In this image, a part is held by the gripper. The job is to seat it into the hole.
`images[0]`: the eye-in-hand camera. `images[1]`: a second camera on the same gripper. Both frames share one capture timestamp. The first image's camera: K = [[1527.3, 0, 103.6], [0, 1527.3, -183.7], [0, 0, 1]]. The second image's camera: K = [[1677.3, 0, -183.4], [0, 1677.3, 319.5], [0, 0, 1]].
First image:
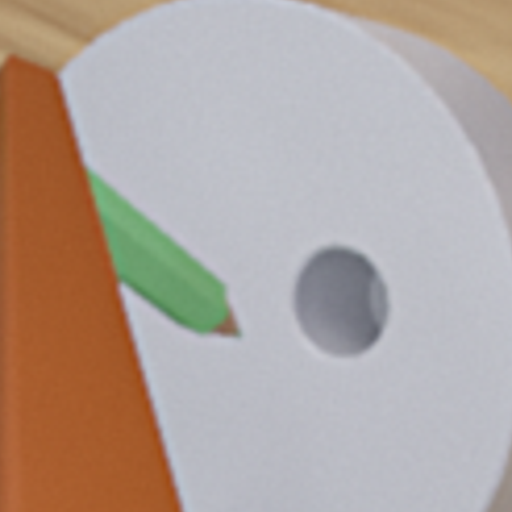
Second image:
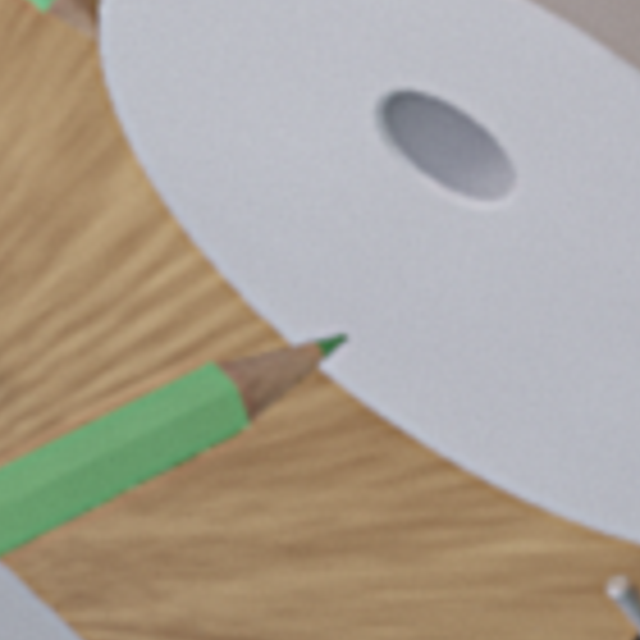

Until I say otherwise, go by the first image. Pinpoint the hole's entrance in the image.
x=337, y=303
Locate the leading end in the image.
x=240, y=335
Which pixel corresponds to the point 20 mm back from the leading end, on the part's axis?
x=188, y=294
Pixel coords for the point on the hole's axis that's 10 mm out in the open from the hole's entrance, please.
x=307, y=305
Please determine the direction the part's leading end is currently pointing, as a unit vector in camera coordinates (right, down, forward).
[0.42, 0.53, 0.74]
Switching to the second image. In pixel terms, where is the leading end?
x=346, y=336
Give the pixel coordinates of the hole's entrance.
x=444, y=150
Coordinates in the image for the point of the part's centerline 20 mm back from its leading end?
x=186, y=417
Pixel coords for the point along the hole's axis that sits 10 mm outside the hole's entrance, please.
x=387, y=214
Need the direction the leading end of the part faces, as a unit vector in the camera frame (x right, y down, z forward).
[0.89, -0.43, 0.16]
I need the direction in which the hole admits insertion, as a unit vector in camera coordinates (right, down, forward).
[0.68, -0.71, 0.19]
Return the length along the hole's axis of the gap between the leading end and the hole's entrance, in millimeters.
22
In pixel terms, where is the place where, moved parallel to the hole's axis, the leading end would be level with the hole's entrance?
x=472, y=192
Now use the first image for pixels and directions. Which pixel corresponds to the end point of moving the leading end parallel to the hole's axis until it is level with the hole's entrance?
x=311, y=329
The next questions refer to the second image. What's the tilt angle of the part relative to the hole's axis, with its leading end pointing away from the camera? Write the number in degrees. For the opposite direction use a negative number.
3.7
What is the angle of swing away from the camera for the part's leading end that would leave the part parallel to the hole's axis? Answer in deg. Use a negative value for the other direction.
-3.7
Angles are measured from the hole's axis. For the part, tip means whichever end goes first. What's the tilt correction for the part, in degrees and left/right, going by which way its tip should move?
19.9° left
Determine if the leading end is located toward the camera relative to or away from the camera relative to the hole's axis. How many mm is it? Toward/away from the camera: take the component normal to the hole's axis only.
3 mm away
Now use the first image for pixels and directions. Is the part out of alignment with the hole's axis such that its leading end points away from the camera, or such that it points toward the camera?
away
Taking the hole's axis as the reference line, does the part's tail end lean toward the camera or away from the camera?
toward
